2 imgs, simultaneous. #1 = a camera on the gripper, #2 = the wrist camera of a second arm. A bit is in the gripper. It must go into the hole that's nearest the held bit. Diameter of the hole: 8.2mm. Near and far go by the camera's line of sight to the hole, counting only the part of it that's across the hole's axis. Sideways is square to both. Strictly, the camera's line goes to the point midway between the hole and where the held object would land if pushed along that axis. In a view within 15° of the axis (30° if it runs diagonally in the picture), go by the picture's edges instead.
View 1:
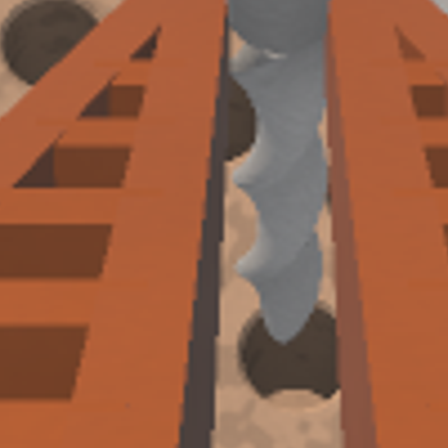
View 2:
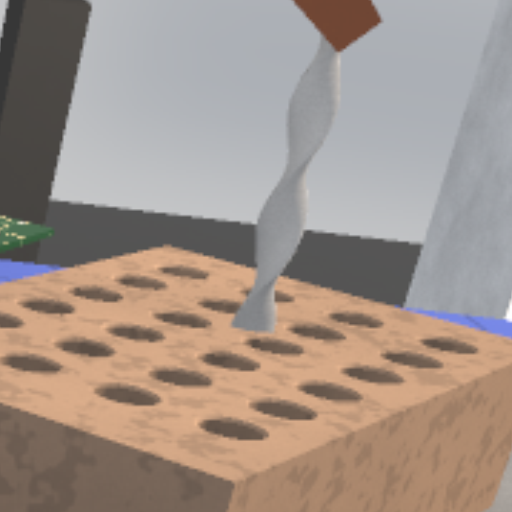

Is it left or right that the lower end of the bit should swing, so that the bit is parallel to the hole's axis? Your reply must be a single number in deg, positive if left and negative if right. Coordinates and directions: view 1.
0
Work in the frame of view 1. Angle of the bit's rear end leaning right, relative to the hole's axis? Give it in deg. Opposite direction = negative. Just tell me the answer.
0
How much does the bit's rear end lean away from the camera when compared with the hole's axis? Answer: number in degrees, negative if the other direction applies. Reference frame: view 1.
0
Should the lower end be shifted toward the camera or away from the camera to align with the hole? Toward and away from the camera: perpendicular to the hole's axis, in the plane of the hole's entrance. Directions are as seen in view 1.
Toward
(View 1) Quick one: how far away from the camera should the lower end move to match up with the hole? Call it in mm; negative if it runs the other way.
-2
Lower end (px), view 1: (278, 302)
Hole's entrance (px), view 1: (297, 353)
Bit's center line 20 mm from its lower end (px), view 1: (279, 192)
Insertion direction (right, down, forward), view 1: [0.00, 0.54, 0.84]
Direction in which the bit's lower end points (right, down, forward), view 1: [0.00, 0.54, 0.84]
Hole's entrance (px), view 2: (227, 360)
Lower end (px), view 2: (252, 328)
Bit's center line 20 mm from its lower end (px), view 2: (292, 182)
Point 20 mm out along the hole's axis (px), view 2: (266, 216)
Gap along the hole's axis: 5 mm
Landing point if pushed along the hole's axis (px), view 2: (243, 360)
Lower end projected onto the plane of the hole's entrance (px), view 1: (278, 324)
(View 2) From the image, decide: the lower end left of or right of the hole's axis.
Right
